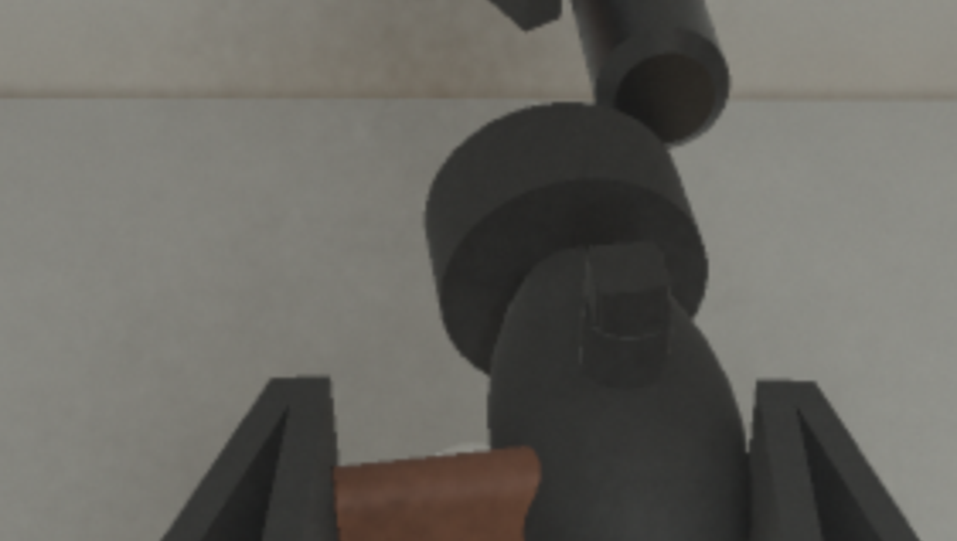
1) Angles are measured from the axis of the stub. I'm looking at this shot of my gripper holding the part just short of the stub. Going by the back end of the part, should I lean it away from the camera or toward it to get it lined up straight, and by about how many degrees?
Toward the camera, 5°
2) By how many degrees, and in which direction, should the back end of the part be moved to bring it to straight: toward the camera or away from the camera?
5°, toward the camera
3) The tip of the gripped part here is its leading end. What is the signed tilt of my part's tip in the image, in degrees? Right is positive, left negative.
-3°
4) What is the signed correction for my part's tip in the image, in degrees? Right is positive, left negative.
3°
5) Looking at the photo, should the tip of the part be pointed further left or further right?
It should be pointed further right.
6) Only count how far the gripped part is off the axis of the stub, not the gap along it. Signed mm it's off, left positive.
9 mm
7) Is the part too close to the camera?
No.
